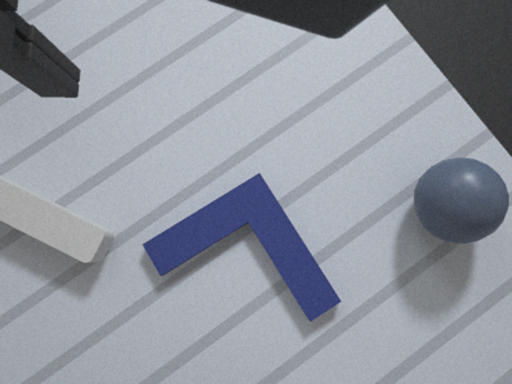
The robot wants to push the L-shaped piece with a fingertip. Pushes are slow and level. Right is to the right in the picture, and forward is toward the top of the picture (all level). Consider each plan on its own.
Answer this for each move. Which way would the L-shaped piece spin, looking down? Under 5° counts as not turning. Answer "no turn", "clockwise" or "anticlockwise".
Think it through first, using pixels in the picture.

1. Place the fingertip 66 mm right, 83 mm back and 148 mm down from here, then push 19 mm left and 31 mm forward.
Center of mass: (248, 240)
Path: (230, 267) to (206, 226)
Looking along the push, its line passes 22 mm left of the center of mass.
Pushing on the left turns it clockwise.
Answer: clockwise

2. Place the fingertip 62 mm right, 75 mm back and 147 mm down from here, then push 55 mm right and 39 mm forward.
Center of mass: (248, 240)
Path: (224, 256) to (296, 205)
The line of the push goes through the center of mass.
That leaves almost no lever to turn it.
Answer: no turn
